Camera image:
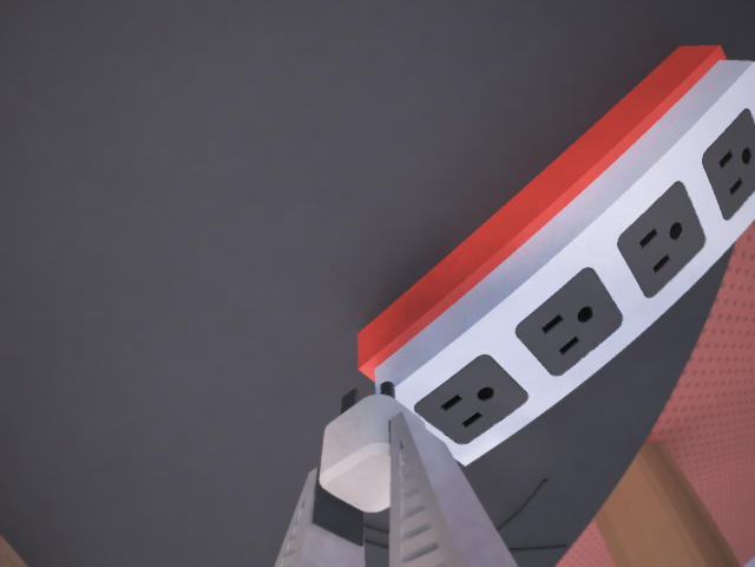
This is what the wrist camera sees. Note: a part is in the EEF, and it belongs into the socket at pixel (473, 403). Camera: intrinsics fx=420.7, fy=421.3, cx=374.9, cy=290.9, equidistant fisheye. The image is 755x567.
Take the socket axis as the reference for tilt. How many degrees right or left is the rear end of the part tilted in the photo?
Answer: 2° left.
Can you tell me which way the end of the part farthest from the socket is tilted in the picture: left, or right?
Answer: Left
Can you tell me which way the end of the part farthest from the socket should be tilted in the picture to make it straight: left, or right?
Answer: Right
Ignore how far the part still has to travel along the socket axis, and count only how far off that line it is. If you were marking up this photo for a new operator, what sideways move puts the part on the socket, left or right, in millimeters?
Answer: Right, 32.9 mm
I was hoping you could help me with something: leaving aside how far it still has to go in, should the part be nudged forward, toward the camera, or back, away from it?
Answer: back
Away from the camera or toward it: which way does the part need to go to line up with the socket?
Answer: away
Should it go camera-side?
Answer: No.
